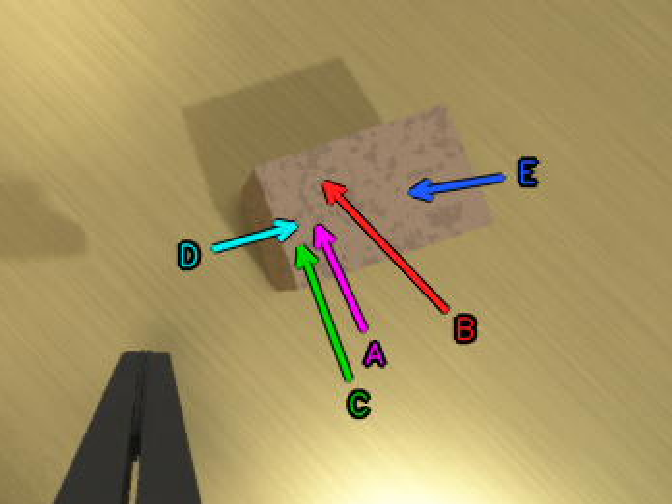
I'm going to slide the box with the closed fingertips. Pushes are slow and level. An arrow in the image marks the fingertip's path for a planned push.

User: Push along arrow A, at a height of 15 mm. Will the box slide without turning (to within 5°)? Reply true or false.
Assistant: false
